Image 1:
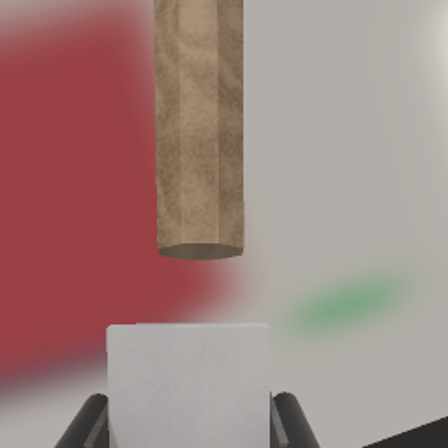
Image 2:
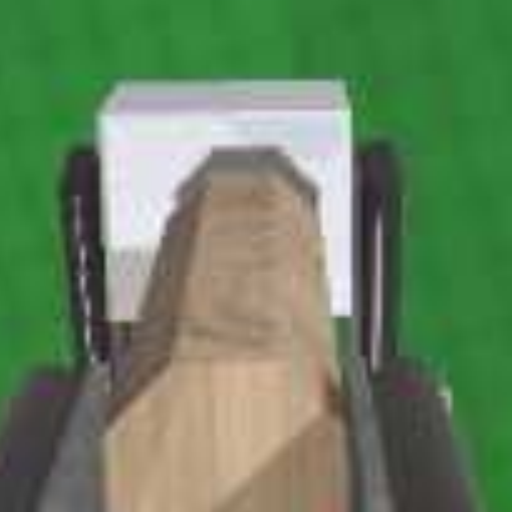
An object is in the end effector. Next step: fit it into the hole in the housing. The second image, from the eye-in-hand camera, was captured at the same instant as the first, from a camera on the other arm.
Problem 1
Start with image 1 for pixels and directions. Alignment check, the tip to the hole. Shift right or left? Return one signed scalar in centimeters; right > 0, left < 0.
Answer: 0.00
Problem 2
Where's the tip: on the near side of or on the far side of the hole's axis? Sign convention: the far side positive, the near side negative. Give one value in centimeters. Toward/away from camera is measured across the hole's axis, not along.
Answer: 0.00
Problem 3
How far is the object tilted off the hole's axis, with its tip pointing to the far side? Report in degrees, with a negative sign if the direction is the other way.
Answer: 0
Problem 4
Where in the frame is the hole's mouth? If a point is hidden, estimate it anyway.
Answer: [201, 327]
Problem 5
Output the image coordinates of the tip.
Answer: [201, 252]
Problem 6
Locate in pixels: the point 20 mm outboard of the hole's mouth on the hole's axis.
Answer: [201, 251]
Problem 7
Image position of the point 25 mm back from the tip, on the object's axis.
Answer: [200, 155]
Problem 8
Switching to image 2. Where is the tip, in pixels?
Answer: [244, 248]
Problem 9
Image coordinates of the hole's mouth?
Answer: [246, 221]
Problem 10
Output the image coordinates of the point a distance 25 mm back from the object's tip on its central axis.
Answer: [241, 289]
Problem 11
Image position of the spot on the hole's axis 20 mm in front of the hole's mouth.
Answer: [244, 248]
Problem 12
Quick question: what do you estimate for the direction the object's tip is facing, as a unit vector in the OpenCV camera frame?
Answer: [-0.01, -0.33, 0.94]
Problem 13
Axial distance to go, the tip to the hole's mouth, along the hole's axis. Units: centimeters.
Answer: 1.99 cm
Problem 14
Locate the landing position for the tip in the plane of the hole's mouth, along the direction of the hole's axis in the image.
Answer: [246, 221]
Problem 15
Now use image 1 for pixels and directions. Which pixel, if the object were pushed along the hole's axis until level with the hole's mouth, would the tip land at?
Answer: [201, 327]
